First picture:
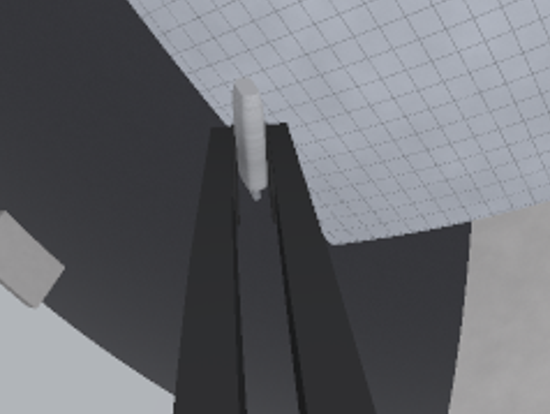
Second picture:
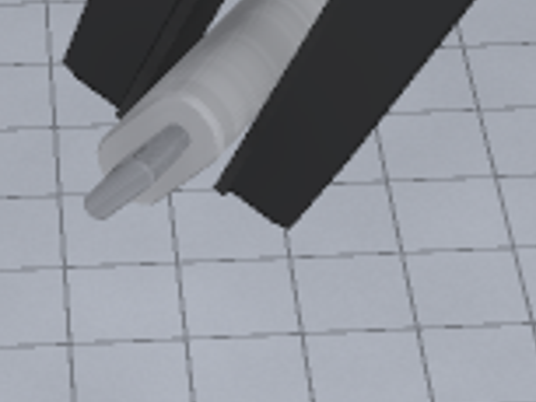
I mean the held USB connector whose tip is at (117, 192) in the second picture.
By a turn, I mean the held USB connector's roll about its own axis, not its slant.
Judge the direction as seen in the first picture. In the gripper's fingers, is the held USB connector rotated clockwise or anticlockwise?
Anticlockwise
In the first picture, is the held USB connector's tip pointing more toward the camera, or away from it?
Away
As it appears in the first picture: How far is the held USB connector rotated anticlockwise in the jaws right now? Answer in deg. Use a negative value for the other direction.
18
